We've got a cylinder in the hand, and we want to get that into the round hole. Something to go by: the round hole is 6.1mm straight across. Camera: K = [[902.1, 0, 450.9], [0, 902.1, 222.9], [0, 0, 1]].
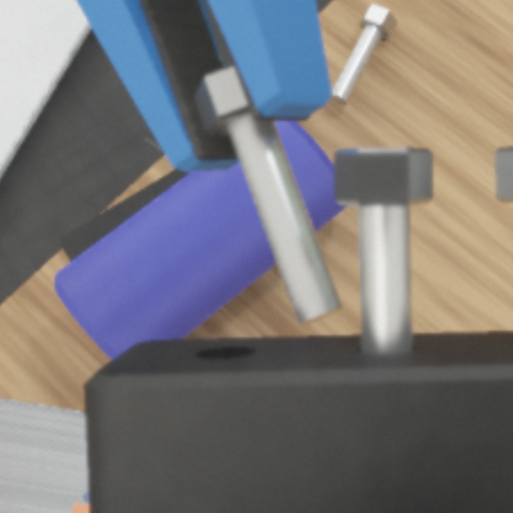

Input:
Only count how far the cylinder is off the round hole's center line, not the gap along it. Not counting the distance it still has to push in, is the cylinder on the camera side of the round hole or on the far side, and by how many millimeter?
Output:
On the far side, 6.9 mm.

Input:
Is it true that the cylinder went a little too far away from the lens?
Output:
Yes

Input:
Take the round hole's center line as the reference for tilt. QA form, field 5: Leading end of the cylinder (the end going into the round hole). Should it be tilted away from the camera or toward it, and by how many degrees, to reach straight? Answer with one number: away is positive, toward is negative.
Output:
16°

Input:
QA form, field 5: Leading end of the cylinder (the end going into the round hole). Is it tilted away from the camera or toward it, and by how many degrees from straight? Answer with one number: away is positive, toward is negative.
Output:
-16°

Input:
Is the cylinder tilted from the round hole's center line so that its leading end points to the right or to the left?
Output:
right

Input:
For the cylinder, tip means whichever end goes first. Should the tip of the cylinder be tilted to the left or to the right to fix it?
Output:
The tip should be tilted to the left.

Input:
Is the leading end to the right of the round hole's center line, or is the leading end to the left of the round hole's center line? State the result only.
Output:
right

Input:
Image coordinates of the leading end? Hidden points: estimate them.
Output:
[321, 316]

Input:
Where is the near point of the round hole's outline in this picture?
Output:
[224, 358]

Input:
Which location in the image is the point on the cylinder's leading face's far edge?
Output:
[322, 318]

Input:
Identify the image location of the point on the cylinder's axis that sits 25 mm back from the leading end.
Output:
[247, 115]

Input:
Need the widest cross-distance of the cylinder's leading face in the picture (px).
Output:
48 px

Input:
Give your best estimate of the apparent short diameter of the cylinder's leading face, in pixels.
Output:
4 px

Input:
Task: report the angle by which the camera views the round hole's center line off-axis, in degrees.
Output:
78 deg

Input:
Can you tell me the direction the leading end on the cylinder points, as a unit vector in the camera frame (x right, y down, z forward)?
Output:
[0.36, 0.92, -0.14]

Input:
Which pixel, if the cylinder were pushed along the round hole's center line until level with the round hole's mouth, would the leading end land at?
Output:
[321, 334]

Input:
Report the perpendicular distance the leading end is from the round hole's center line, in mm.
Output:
12.3 mm
